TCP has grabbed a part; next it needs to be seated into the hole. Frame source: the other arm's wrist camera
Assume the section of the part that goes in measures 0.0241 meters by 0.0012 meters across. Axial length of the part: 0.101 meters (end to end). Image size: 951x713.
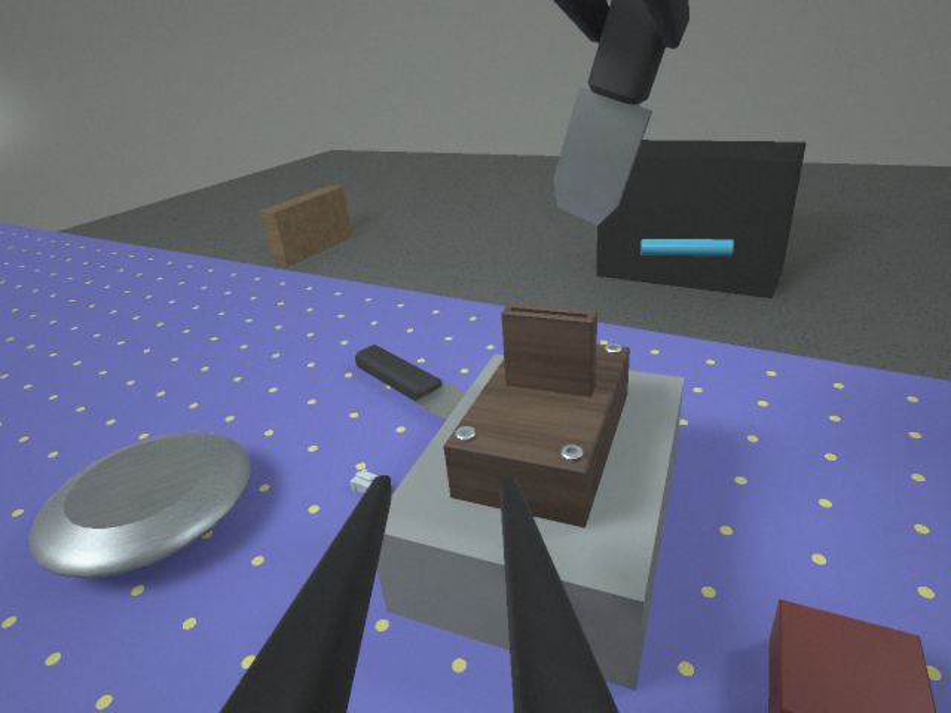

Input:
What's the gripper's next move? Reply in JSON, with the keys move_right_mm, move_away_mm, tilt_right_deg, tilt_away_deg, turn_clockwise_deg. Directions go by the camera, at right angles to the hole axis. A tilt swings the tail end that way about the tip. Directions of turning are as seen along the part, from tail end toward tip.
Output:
{"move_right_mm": -9.7, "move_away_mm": -12.5, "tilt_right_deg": -17, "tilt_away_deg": 2, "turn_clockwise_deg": -17}
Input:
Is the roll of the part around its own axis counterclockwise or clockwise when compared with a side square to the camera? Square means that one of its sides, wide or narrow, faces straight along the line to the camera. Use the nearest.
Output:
clockwise
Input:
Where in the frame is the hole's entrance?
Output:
(548, 311)
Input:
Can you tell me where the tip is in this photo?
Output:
(577, 215)
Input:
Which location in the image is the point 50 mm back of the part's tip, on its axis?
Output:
(631, 46)
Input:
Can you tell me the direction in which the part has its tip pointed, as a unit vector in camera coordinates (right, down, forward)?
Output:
[-0.21, 0.82, 0.54]
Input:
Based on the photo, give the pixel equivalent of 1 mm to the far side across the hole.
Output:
1.3
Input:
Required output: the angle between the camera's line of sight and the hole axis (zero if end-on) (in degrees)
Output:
65°
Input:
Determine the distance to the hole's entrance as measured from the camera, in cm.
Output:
19.7 cm
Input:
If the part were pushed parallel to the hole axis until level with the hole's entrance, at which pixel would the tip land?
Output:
(577, 295)
